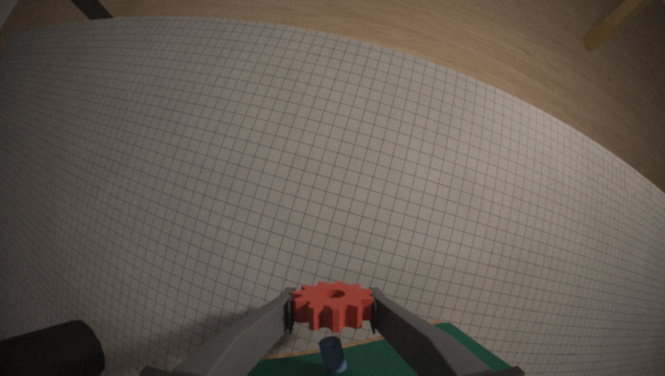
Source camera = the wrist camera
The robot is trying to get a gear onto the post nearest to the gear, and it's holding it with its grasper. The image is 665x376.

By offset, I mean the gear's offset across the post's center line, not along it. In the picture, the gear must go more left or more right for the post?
More left

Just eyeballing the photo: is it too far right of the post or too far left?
It's too far right.

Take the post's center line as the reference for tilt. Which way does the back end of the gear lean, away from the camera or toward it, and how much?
Toward the camera, 10 degrees.

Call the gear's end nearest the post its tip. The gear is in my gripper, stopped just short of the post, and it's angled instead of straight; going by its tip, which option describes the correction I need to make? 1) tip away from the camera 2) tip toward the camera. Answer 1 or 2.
2

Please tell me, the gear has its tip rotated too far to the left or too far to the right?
Too far to the left.

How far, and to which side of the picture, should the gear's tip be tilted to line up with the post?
11° to the right

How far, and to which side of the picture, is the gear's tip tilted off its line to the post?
11° to the left
